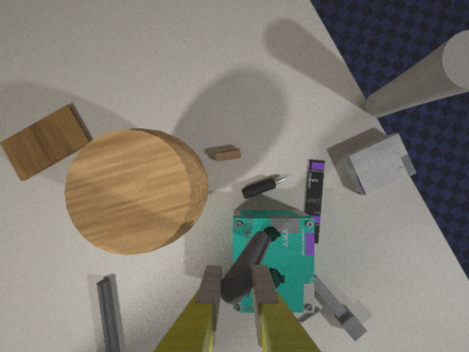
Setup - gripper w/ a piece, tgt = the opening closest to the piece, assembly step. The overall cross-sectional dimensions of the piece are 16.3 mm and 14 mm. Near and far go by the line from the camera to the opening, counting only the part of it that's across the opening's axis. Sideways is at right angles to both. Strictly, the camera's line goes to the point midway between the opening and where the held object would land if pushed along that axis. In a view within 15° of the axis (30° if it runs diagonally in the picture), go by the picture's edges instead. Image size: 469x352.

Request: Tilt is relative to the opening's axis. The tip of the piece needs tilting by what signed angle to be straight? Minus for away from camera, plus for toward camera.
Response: +7°

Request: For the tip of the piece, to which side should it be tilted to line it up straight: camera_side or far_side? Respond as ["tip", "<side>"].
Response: ["tip", "camera_side"]

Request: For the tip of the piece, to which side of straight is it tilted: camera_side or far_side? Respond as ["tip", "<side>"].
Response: ["tip", "far_side"]

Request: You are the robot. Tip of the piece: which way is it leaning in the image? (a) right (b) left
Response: a

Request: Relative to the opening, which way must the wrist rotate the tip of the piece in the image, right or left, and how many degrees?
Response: Left, 14 degrees

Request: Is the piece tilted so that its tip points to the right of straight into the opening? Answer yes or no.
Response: yes

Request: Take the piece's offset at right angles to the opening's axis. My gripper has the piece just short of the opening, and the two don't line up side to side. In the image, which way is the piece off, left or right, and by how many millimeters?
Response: Left, 9.9 mm
